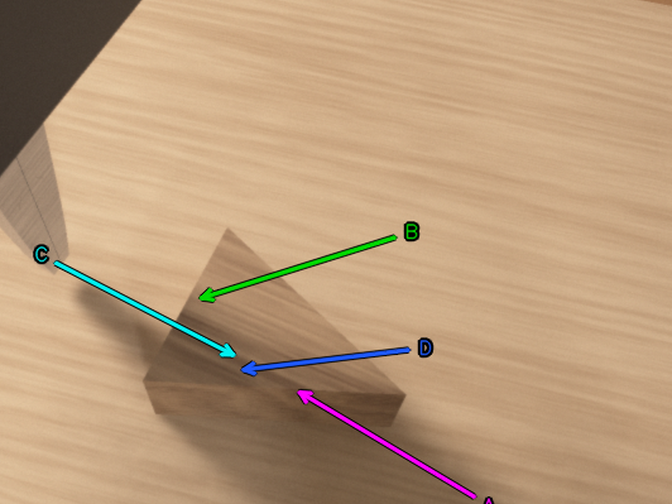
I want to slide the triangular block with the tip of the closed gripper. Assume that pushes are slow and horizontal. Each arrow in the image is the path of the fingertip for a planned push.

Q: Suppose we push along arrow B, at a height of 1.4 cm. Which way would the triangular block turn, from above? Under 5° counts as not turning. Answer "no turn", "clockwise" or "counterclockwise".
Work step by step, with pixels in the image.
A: The push goes from (394, 237) to (202, 297).
In the image, it goes mostly left.
The center of mass is at (257, 351).
The push's line passes above the center of mass.
Pushing left, above the center of mass, turns it counterclockwise.
Answer: counterclockwise
